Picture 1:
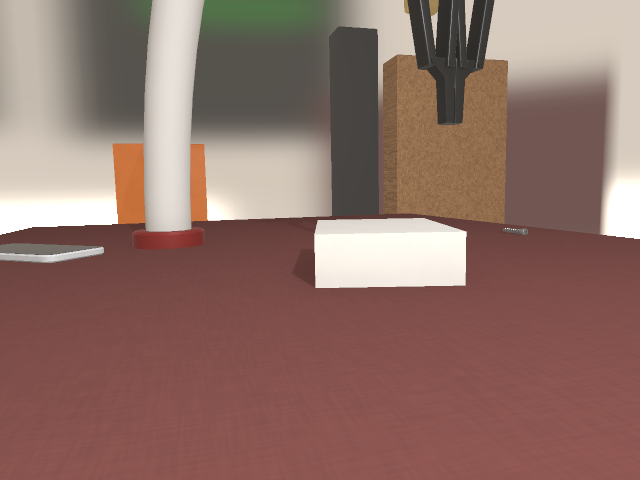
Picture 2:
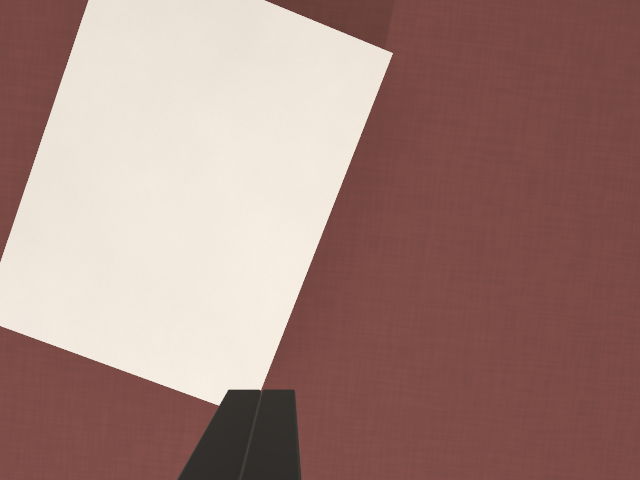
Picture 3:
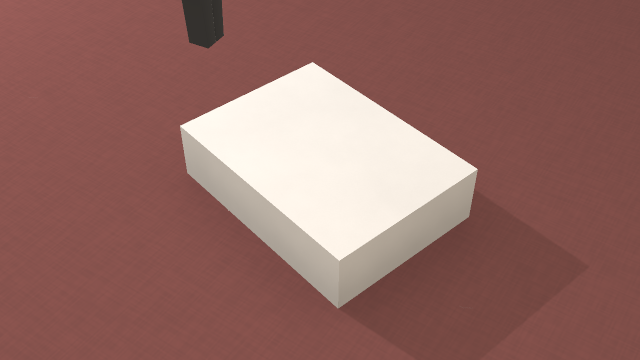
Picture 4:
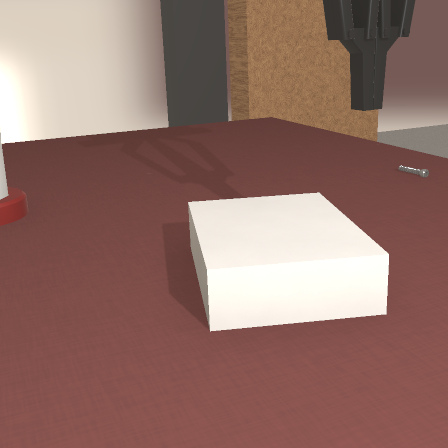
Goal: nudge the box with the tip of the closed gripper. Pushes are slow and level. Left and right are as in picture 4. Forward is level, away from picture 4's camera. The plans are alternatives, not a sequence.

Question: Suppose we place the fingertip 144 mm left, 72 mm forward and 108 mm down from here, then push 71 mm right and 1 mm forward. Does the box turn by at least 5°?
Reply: Yes.

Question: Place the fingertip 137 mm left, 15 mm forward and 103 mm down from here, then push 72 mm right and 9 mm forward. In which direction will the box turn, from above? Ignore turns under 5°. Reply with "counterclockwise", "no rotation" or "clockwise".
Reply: no rotation

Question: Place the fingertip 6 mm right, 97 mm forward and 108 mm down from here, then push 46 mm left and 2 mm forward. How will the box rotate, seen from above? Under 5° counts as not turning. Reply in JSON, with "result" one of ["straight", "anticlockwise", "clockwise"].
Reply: {"result": "anticlockwise"}

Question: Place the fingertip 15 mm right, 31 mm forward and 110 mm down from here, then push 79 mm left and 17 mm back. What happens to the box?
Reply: It slides, and turns clockwise by about 20° (seen from above).

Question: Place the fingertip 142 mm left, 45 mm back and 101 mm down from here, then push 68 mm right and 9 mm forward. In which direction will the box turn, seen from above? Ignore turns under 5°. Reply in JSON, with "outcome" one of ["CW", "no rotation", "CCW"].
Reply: {"outcome": "CCW"}

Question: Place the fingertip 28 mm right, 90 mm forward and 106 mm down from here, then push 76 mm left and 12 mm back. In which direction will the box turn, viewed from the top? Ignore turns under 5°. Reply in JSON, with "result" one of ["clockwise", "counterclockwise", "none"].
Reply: {"result": "counterclockwise"}
